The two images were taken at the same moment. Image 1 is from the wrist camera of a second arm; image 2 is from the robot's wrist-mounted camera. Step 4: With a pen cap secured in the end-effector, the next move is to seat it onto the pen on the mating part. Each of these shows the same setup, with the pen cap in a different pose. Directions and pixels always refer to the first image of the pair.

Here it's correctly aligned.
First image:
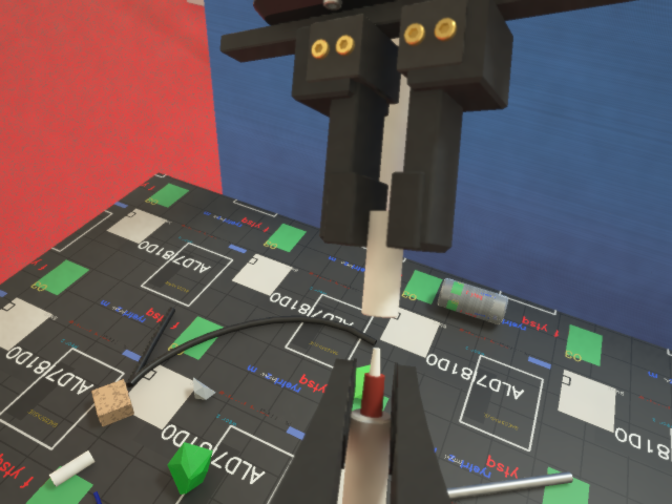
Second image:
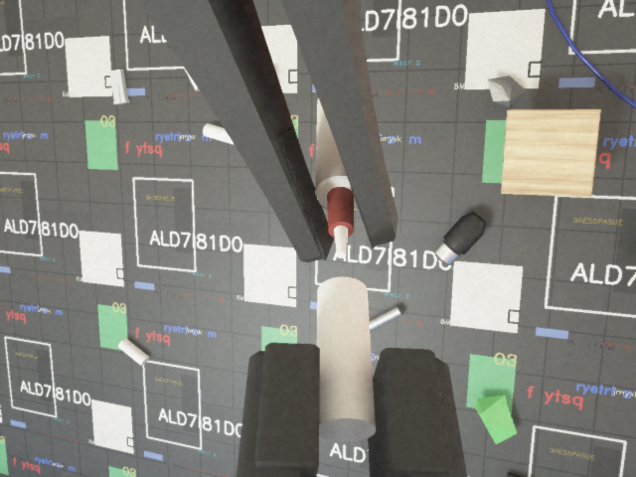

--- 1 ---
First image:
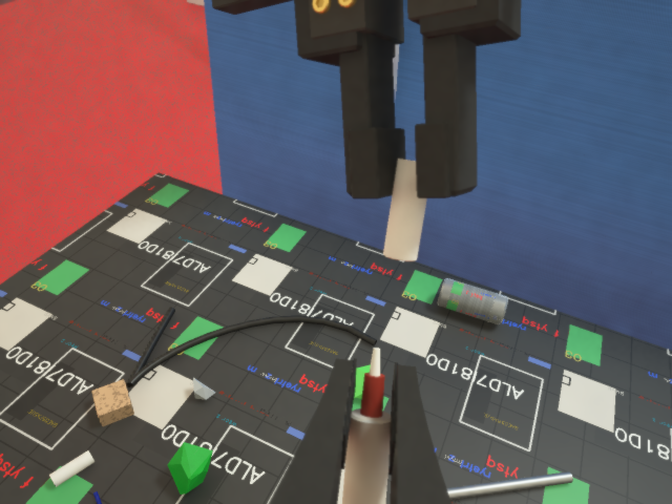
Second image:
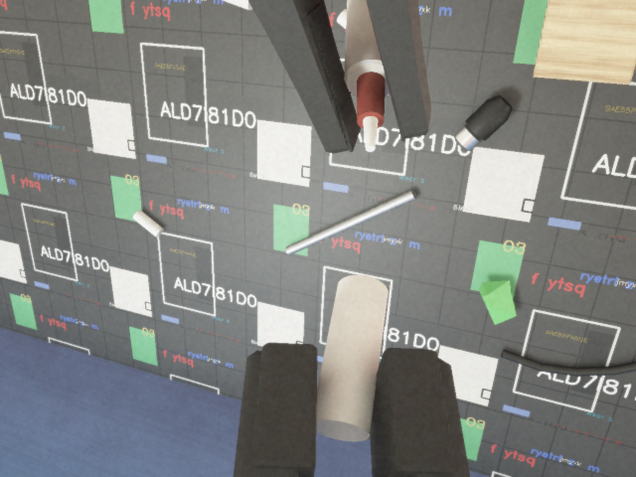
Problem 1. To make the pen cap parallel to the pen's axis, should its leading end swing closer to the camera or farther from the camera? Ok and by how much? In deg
Closer, 11°
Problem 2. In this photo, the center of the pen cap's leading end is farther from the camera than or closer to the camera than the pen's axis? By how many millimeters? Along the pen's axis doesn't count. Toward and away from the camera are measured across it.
Farther, 10.8 mm

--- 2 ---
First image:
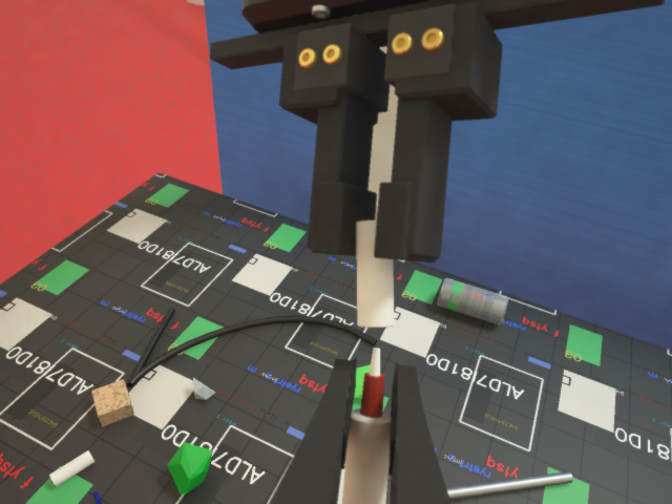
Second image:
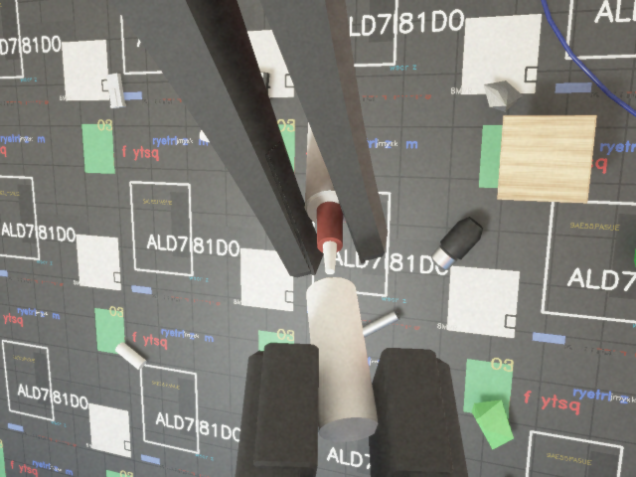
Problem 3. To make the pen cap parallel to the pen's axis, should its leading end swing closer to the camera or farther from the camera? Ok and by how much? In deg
Farther, 2°
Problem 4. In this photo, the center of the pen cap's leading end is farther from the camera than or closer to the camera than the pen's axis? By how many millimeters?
Closer, 1.6 mm

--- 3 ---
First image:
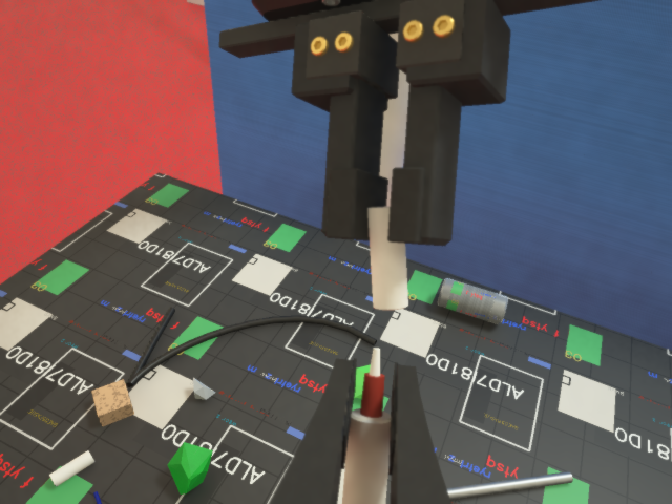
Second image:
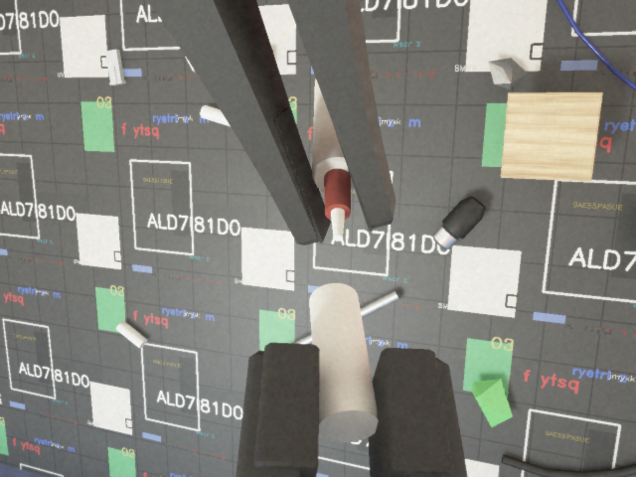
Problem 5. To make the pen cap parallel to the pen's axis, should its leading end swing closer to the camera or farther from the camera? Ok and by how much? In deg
Closer, 7°
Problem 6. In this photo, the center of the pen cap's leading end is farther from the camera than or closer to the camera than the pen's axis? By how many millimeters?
Farther, 5.1 mm

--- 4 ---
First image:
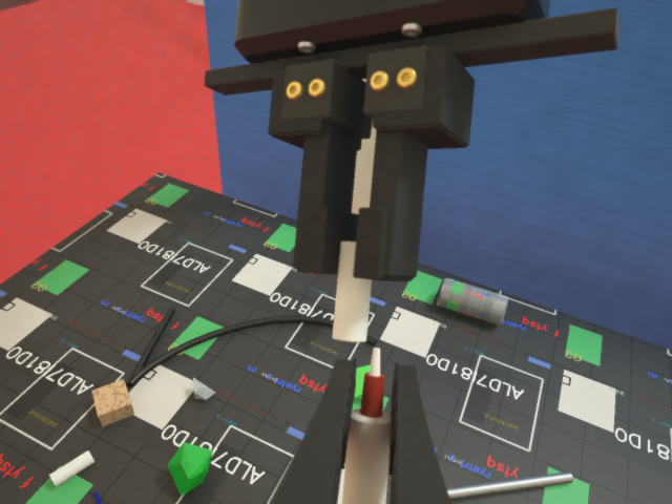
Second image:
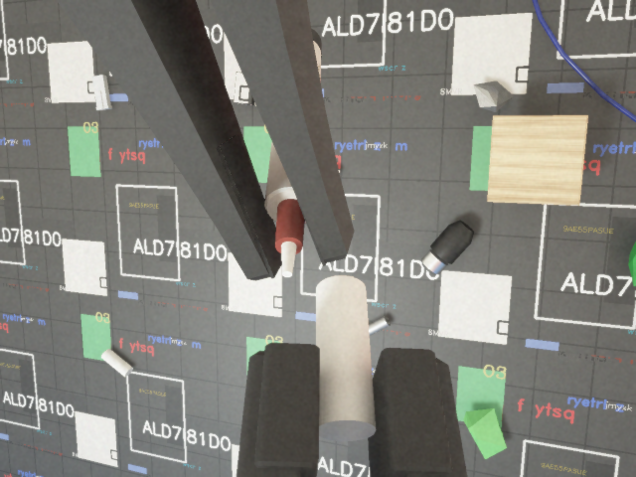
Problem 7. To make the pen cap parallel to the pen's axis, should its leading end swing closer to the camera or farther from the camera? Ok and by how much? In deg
Farther, 3°
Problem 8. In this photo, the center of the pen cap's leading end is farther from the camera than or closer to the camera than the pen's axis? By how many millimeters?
Farther, 8.2 mm

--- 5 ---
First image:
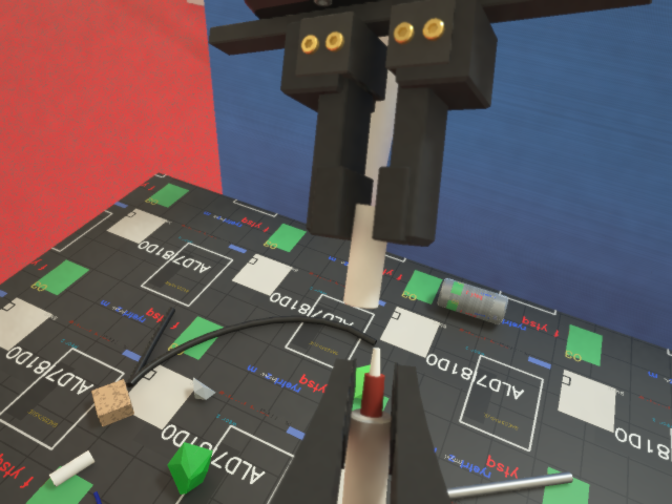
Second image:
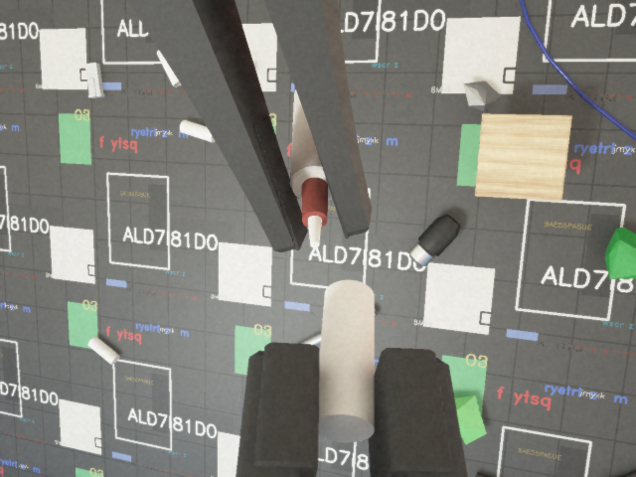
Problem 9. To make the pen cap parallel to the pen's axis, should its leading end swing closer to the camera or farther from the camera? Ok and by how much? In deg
Closer, 5°
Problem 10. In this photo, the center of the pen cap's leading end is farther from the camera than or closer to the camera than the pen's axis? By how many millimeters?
Farther, 5.2 mm
